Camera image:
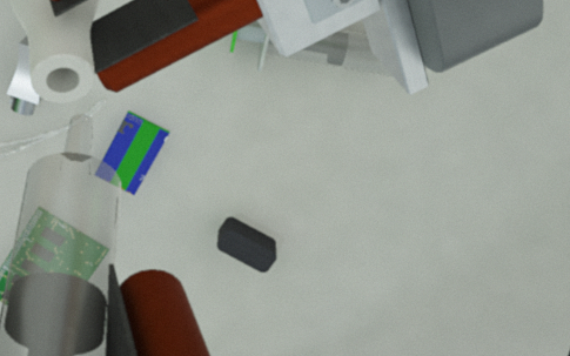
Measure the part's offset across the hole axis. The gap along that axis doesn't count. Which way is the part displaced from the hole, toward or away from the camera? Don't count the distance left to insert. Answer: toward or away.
toward
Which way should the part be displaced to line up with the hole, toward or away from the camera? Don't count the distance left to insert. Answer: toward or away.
away
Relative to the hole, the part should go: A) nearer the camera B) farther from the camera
B
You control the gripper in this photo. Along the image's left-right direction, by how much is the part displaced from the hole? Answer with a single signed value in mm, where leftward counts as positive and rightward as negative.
-3 mm
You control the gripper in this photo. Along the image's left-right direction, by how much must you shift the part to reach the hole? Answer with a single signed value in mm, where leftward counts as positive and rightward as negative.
+3 mm
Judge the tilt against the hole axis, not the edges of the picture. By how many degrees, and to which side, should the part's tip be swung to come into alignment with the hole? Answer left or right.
10.2 degrees, left
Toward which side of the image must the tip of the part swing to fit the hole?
Left
